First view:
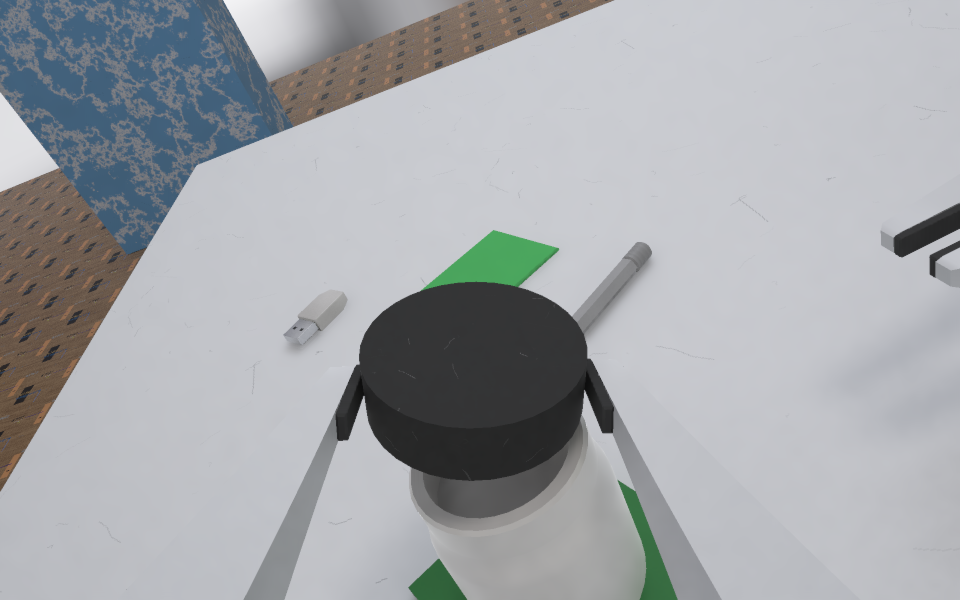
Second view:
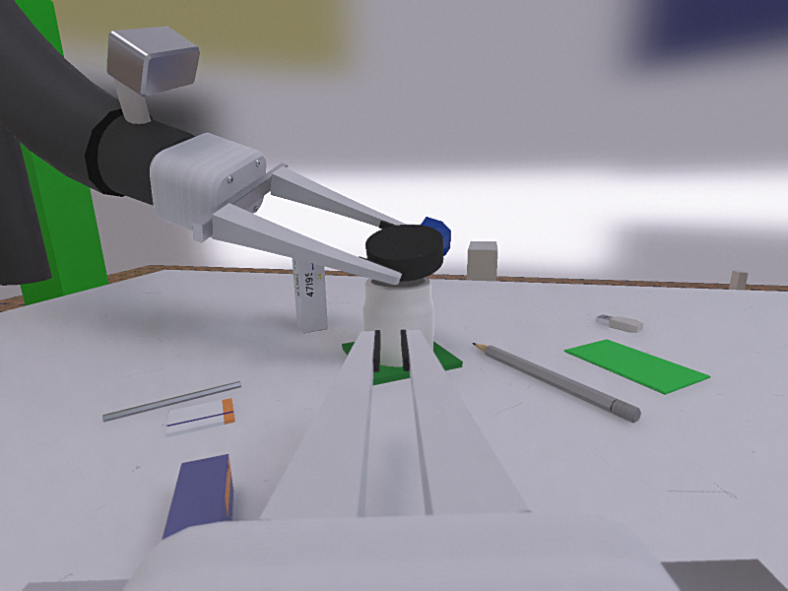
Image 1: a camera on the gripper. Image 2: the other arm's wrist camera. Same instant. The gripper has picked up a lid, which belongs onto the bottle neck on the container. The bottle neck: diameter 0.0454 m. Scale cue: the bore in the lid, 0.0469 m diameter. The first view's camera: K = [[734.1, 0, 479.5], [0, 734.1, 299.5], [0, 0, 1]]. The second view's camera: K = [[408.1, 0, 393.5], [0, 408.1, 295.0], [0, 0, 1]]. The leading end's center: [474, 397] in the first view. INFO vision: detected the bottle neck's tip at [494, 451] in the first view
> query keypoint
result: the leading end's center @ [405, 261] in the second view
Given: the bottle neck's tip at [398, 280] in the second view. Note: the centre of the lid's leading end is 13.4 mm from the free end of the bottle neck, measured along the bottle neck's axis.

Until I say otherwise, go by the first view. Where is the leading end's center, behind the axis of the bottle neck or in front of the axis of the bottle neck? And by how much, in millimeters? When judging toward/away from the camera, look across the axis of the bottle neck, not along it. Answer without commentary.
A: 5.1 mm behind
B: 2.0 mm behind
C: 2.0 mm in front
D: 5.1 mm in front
A
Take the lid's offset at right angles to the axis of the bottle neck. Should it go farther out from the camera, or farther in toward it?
Farther in toward the camera, 5.1 mm.
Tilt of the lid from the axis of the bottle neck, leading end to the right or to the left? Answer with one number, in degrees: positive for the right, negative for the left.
-19
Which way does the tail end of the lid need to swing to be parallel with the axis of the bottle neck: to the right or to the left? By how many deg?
left, 19°
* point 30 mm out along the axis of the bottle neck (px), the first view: [447, 362]
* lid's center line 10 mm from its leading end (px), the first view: [473, 364]
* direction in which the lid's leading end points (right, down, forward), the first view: [0.01, 0.81, 0.58]
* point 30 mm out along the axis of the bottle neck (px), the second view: [397, 236]
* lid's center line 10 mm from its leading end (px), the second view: [404, 248]
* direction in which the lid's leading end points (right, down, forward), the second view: [0.09, 0.83, 0.56]
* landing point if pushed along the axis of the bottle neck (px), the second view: [405, 281]
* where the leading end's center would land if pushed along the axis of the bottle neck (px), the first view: [493, 434]
